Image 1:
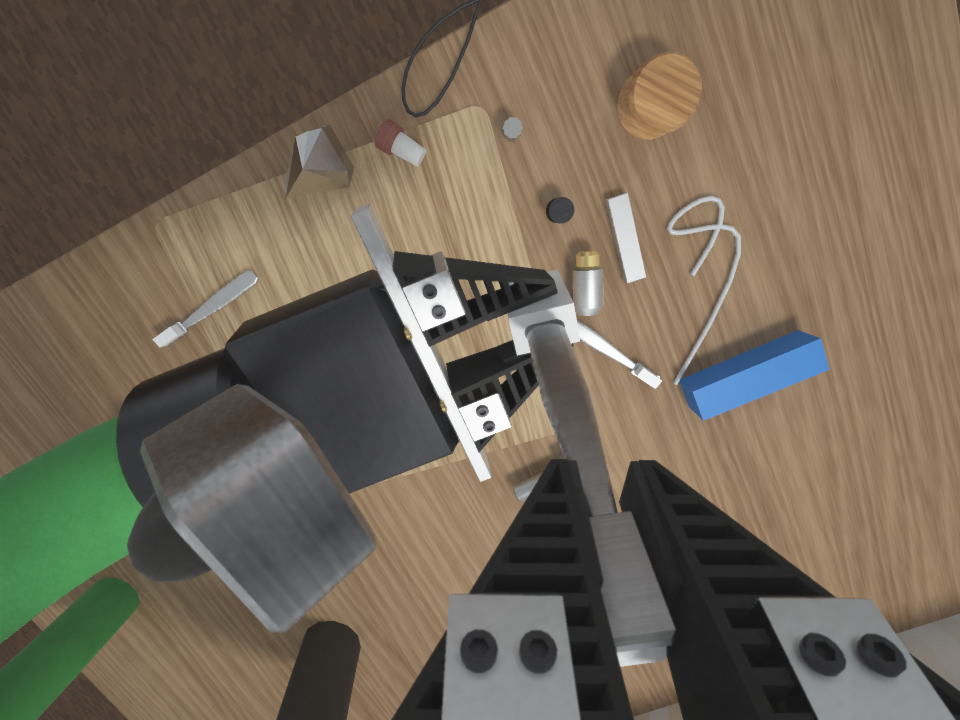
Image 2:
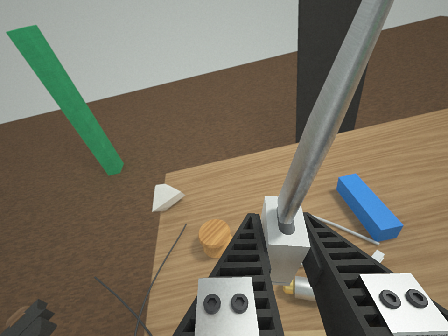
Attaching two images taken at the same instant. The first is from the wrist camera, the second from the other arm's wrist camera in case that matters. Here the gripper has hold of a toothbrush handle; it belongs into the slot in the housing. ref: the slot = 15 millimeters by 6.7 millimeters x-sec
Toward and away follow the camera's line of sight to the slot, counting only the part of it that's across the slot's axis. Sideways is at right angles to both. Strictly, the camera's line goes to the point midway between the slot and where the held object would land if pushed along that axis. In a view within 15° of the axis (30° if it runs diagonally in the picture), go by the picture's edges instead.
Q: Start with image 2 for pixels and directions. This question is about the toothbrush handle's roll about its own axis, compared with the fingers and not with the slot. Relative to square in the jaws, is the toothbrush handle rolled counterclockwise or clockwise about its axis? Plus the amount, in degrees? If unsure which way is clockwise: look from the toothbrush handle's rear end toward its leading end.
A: Counterclockwise, 12.5°
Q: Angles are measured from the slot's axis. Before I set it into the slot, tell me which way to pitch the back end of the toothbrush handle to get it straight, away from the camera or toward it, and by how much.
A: Toward the camera by 2.6°
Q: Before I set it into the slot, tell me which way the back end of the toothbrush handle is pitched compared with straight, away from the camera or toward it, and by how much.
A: Away from the camera by 2.6°
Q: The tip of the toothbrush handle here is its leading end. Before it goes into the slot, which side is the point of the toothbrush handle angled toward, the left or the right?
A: It's angled toward the left.
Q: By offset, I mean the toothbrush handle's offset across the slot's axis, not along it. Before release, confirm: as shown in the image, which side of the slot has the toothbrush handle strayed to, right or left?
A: Left
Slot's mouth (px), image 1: (544, 330)
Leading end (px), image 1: (544, 328)
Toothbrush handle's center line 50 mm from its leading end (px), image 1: (572, 417)
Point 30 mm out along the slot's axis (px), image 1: (556, 369)
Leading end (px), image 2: (282, 215)
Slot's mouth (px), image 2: (285, 218)
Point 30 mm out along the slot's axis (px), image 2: (302, 165)
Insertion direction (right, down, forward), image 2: [0.01, 0.73, 0.69]
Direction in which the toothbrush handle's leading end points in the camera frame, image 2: [-0.08, 0.73, 0.68]
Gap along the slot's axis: 2 mm
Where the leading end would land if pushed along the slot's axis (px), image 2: (281, 218)
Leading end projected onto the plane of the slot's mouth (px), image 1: (543, 325)
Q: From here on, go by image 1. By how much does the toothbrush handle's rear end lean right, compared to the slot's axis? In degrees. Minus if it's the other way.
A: 0.5
